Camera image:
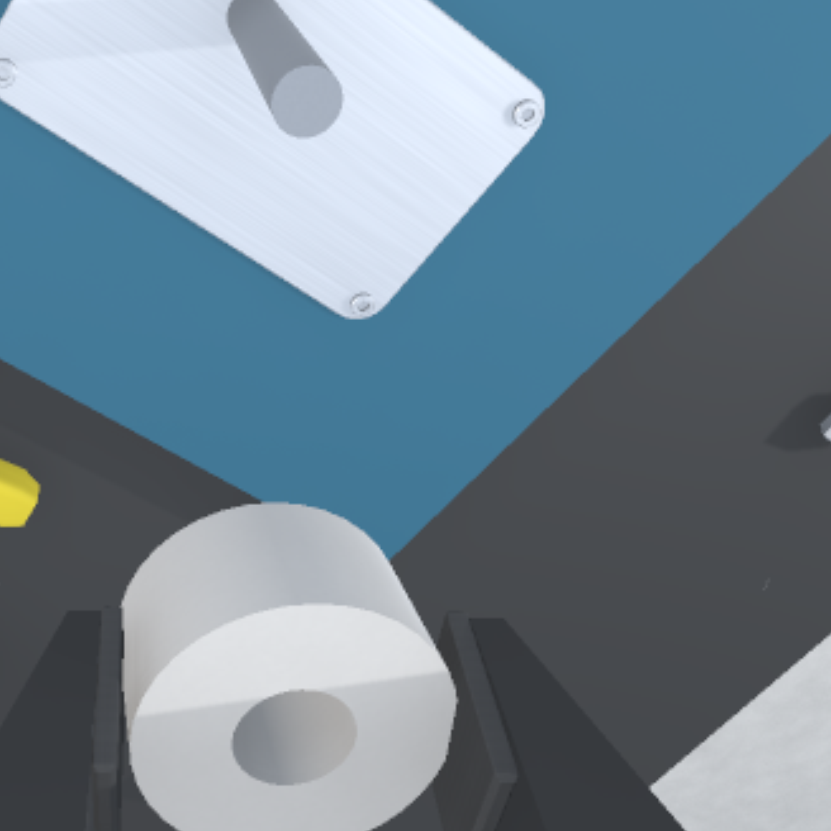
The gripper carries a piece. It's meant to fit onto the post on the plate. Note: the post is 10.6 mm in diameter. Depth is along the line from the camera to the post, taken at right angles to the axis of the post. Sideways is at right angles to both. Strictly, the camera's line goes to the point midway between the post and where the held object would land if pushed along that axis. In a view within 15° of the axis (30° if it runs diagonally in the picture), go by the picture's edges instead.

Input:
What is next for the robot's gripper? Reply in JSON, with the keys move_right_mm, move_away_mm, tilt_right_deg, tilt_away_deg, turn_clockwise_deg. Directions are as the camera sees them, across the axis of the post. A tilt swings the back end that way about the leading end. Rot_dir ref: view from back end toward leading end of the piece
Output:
{"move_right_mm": 25.3, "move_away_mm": -25.9, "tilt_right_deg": -6, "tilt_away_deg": 5, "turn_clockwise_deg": 0}
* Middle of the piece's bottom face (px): [258, 622]
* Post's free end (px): [307, 102]
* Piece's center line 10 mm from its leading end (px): [279, 689]
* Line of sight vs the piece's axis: 39 degrees
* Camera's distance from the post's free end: 15.6 cm
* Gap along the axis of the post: 74.5 mm
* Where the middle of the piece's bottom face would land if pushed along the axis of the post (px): [202, 306]
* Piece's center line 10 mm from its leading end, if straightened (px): [271, 697]
